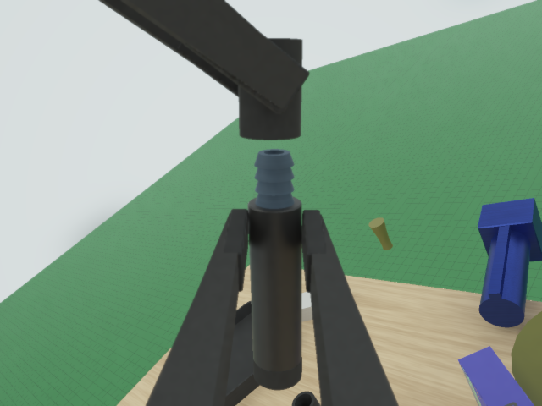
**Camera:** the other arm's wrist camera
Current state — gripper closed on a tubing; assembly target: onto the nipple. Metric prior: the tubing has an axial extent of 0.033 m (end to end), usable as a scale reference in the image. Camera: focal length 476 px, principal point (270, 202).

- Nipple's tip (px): (274, 152)
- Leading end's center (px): (270, 135)
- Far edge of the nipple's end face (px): (273, 148)
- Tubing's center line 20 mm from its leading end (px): (270, 78)
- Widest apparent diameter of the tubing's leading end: 62 px
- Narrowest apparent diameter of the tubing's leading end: 9 px
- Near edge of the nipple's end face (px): (274, 155)
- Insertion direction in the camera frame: [0.02, 0.95, 0.32]
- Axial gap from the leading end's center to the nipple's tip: 10 mm
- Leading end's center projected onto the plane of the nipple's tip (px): (270, 163)
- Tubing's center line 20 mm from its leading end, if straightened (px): (268, 78)

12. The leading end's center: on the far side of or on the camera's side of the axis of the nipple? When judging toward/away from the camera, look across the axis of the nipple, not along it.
Camera's side

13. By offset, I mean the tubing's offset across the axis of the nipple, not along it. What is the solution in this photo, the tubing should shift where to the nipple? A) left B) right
B

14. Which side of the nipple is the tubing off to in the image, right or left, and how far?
Left, 1 mm

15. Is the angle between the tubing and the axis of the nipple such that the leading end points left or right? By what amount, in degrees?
1.2° left

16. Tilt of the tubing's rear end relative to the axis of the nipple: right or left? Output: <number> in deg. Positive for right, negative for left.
+1.2

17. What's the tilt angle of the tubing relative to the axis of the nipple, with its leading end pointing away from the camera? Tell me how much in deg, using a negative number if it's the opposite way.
-2.5
